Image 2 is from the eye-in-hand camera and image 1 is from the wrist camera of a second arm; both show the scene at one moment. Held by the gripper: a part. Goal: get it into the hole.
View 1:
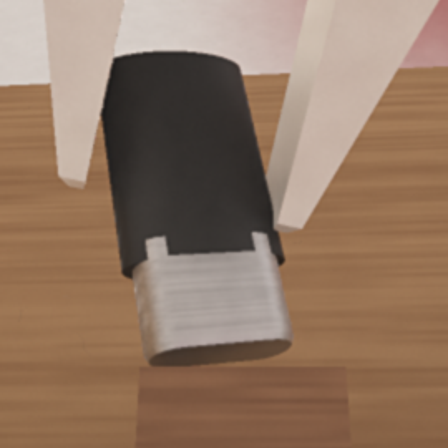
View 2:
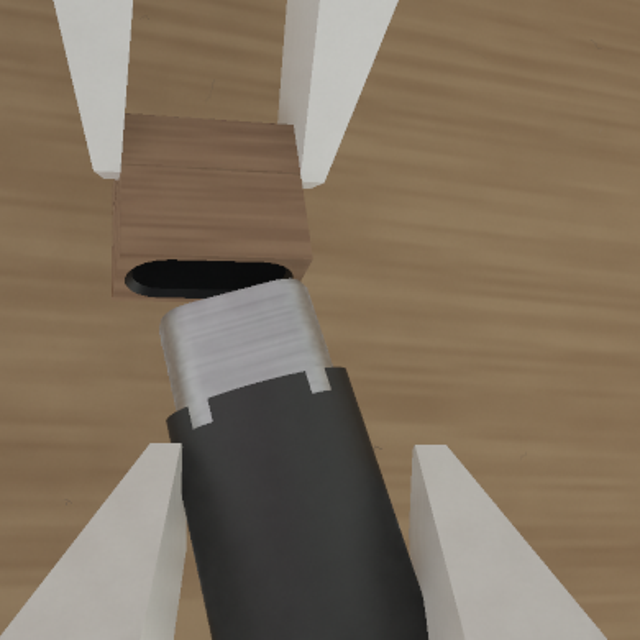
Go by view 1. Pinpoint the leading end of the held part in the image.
(221, 353)
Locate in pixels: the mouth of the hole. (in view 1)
(242, 382)
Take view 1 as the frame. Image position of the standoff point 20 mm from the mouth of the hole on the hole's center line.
(241, 249)
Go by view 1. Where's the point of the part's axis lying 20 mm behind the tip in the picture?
(198, 226)
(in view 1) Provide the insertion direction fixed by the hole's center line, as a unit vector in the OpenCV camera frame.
[0.00, 0.88, -0.48]
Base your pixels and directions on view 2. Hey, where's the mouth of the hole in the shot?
(210, 280)
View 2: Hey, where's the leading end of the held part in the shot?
(232, 304)
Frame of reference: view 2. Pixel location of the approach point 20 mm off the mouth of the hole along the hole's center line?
(219, 420)
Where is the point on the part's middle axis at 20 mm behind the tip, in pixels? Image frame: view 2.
(271, 445)
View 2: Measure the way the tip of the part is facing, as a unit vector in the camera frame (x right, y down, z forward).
[-0.27, -0.80, 0.53]
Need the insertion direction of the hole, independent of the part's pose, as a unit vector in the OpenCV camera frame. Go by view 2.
[-0.09, -0.81, 0.58]
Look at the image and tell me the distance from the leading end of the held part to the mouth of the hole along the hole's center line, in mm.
3.9
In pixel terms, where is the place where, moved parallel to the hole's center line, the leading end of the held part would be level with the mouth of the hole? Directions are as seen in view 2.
(230, 279)
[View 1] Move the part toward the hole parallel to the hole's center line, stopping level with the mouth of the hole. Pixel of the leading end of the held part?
(221, 381)
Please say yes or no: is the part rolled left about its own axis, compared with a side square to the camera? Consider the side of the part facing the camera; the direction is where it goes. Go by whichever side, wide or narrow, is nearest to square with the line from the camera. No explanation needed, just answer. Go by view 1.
No
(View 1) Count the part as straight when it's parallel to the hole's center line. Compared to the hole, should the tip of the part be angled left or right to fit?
Left.
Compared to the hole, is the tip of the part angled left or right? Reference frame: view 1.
Right.
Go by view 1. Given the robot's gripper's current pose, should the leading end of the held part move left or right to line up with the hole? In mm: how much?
2.9 mm right
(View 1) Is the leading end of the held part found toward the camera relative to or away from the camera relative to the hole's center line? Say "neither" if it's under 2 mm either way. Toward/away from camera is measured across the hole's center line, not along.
neither
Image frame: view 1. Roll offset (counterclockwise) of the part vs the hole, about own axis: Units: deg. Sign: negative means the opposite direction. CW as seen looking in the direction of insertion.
14.7
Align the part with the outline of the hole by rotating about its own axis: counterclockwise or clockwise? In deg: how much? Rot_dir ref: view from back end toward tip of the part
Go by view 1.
14.7° clockwise
